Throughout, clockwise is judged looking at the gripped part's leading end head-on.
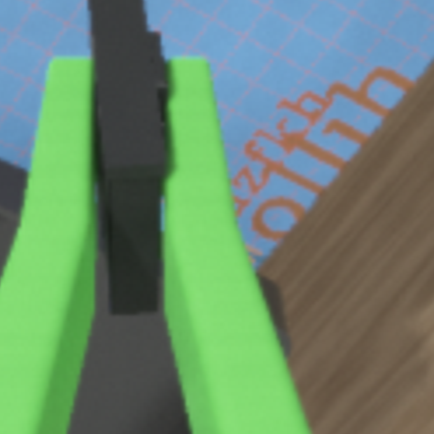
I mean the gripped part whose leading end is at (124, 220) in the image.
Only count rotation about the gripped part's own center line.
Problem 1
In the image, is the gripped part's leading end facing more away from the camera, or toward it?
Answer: away
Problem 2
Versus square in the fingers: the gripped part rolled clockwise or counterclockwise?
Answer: clockwise
